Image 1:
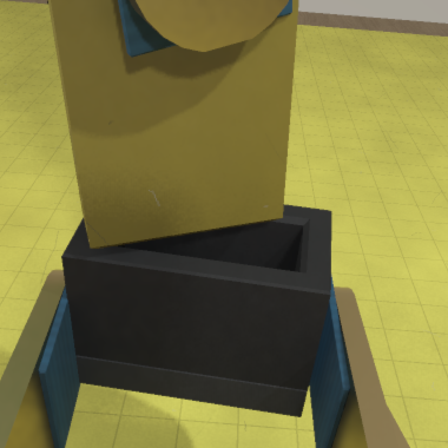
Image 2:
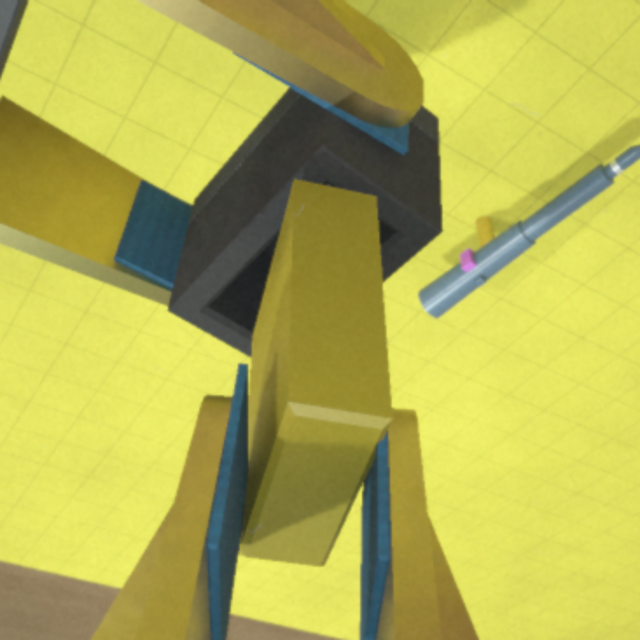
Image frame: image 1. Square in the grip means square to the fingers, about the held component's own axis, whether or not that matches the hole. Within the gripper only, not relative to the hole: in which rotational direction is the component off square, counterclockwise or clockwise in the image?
Clockwise
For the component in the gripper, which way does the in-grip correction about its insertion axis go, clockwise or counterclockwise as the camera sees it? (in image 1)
counterclockwise
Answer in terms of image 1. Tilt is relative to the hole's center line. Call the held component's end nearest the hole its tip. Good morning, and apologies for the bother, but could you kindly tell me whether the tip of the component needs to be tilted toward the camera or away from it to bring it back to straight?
Away
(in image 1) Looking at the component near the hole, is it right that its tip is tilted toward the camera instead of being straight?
Yes
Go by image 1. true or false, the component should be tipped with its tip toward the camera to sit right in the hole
false
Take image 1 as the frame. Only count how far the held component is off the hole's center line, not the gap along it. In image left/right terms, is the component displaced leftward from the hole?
Yes
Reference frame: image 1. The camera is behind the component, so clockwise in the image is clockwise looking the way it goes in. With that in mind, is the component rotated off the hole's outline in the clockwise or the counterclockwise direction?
It's rotated off in the counterclockwise direction.
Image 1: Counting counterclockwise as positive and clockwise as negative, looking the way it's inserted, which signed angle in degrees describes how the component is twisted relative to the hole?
24°
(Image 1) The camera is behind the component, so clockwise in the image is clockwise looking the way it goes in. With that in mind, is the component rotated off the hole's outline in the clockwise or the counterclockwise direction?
It's rotated off in the counterclockwise direction.
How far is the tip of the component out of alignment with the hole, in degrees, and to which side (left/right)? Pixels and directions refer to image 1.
4 degrees, right
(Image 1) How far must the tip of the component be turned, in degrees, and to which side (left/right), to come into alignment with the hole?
4 degrees, left
